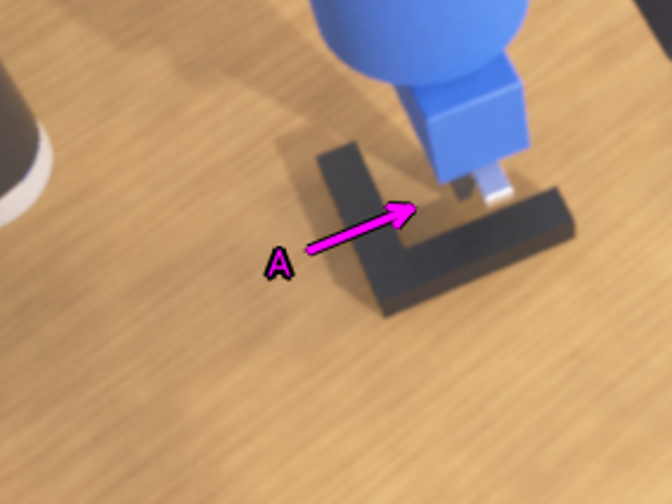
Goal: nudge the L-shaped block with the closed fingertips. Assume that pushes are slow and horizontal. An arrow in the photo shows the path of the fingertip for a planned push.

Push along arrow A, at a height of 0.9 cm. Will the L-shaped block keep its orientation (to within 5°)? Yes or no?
No
